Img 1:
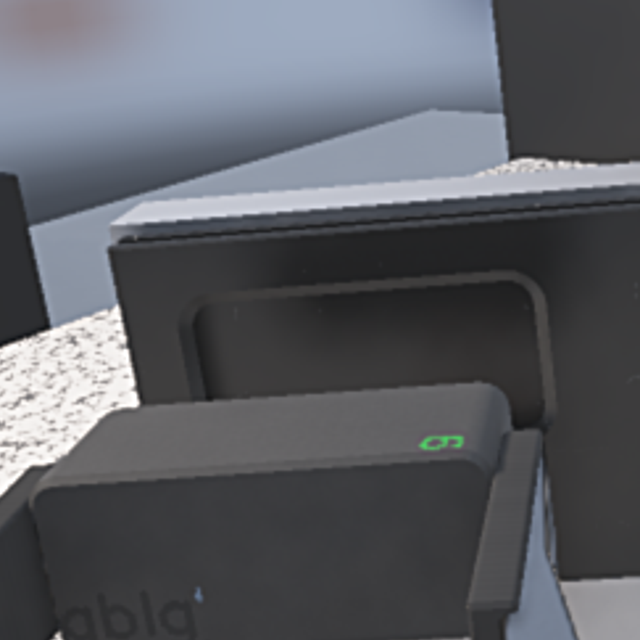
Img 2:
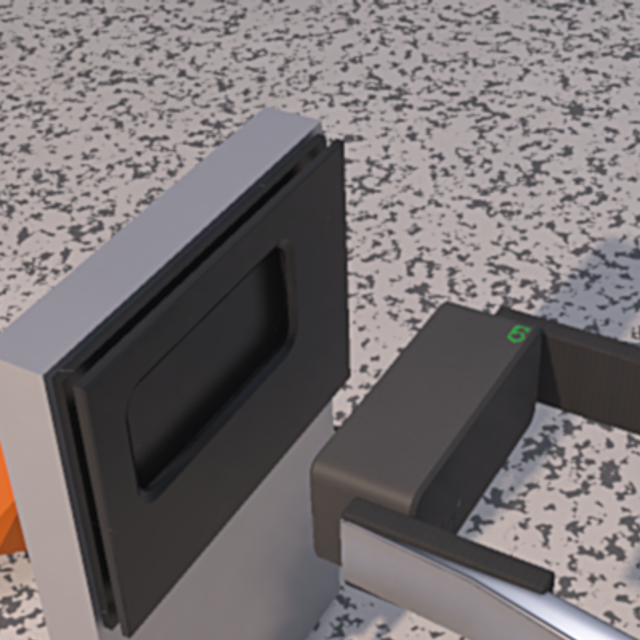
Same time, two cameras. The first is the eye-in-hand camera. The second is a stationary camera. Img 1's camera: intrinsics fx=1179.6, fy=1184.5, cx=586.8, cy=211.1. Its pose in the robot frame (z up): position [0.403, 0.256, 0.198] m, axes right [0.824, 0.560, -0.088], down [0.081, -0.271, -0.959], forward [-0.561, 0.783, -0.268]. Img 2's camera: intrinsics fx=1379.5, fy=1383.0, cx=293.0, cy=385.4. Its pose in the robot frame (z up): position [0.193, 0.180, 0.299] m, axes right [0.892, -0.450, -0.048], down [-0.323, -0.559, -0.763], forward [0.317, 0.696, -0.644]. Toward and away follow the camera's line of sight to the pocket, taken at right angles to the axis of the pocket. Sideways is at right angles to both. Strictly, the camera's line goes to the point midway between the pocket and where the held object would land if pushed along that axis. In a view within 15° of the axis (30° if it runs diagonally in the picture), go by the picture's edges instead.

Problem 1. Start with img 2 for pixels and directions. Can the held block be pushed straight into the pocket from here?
Yes. It's lined up and straight, so push it straight in.
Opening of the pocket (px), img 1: (368, 369)
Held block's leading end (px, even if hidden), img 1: (313, 478)
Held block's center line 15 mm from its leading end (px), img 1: (281, 538)
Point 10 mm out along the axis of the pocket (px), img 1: (355, 395)
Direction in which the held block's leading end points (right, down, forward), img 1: [0.03, -0.27, 0.96]
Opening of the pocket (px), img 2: (220, 367)
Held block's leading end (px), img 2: (382, 423)
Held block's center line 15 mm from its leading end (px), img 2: (454, 448)
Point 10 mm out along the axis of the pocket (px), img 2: (262, 382)
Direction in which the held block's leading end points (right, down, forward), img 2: [-0.86, -0.29, 0.42]
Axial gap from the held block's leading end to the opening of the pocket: 36 mm
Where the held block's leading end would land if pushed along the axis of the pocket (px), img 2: (220, 366)
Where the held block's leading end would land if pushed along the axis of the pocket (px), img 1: (369, 369)
